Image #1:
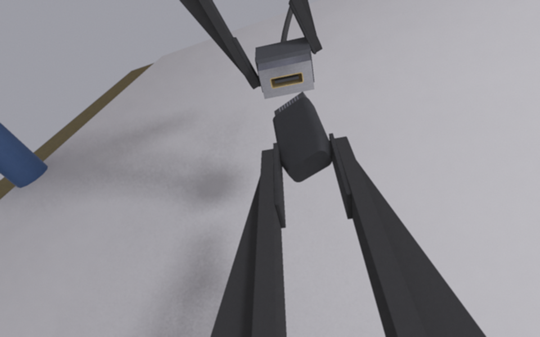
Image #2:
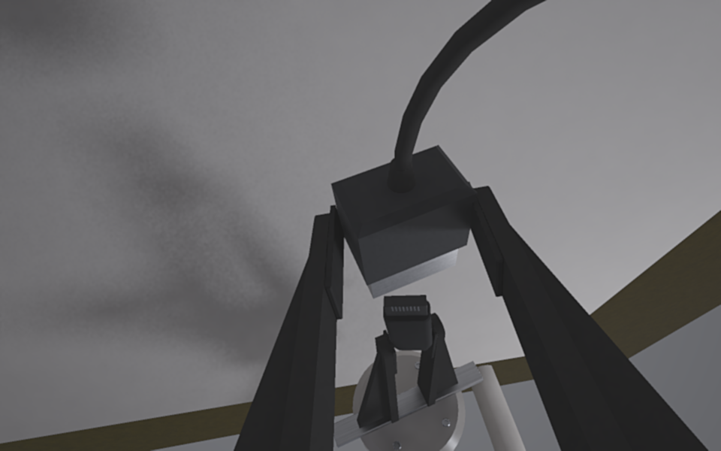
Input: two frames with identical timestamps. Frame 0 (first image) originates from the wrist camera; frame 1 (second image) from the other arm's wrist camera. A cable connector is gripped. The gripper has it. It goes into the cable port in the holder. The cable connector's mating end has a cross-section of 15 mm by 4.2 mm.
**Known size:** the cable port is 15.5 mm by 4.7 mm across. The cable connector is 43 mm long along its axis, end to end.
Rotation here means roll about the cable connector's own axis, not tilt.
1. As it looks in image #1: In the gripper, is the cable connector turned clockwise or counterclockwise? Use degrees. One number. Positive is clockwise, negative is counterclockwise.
-25
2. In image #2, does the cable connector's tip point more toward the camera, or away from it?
toward
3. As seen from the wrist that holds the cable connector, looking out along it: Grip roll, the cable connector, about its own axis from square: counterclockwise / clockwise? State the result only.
counterclockwise
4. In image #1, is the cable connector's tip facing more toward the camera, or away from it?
away
